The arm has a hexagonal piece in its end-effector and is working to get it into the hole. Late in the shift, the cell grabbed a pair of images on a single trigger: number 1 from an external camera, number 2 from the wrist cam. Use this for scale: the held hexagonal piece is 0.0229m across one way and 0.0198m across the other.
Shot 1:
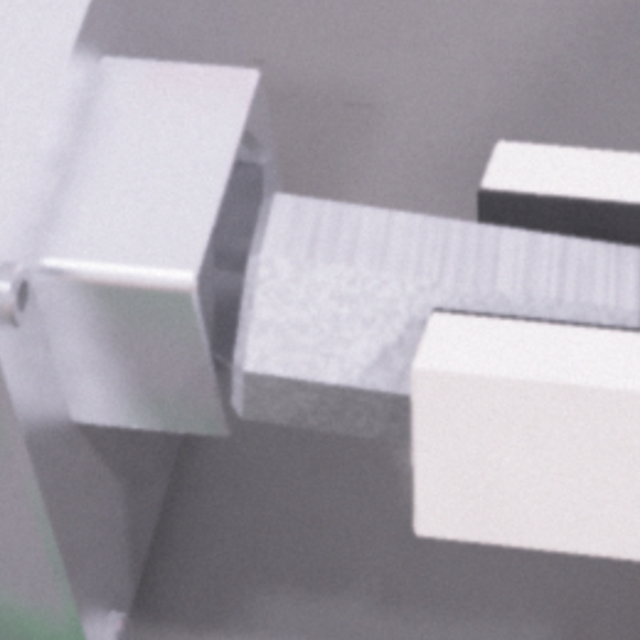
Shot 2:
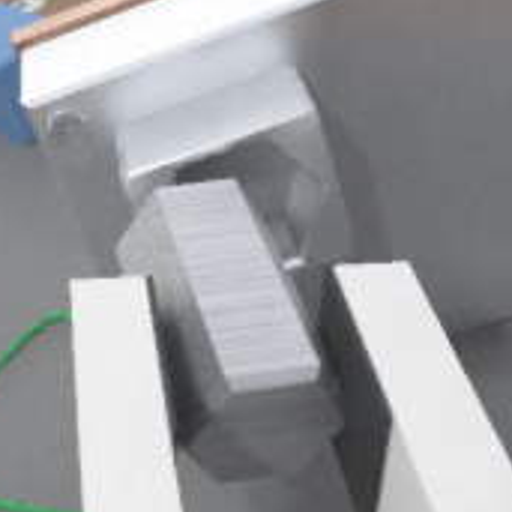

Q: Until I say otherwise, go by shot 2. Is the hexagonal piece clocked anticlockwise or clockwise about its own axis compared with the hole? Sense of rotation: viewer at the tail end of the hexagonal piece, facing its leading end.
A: Clockwise
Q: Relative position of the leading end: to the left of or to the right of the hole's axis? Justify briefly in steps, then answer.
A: Leading end at [189, 232], hole at [241, 216]
Gap along the axis ≈ 2.1 mm
Pushed straight in, it lands at [187, 225]
Its miss has a component of 53.4 px to the left
Scale that way ≈ 6.79 px/mm
Offset = 53.4 / 6.79 = 7.9 mm
Final answer: Left
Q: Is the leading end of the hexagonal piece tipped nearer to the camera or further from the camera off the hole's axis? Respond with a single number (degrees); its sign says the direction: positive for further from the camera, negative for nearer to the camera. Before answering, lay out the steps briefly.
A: If it were straight, the hexagonal piece would be seen about 32° from end-on
It's seen about 42° from end-on
Its tail end leans 42 - 32 = 10° further from the camera, so its leading end points nearer to the camera
Final answer: -10
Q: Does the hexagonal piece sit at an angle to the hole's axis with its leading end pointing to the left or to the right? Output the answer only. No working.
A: Left
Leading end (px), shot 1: [246, 304]
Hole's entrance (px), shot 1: [245, 254]
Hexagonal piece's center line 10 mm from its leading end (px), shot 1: [345, 319]
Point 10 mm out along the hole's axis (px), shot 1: [340, 263]
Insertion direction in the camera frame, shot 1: [-0.98, -0.09, 0.16]
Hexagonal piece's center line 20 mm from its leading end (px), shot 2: [225, 325]
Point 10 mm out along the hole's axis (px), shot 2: [252, 252]
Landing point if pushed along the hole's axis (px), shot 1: [225, 302]
